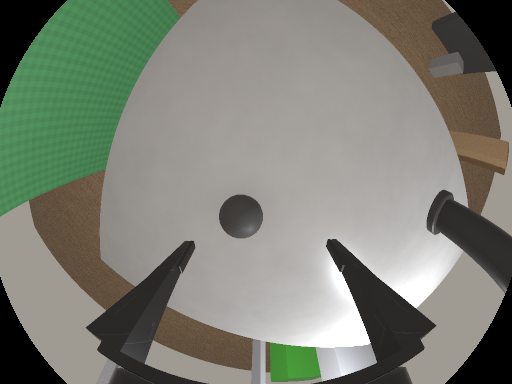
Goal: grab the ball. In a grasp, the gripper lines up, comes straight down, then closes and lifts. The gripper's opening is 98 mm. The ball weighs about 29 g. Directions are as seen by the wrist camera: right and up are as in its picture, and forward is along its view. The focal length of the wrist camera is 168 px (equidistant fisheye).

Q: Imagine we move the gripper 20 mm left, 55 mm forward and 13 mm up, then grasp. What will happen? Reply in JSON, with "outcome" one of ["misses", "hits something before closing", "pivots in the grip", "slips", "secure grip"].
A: {"outcome": "secure grip"}
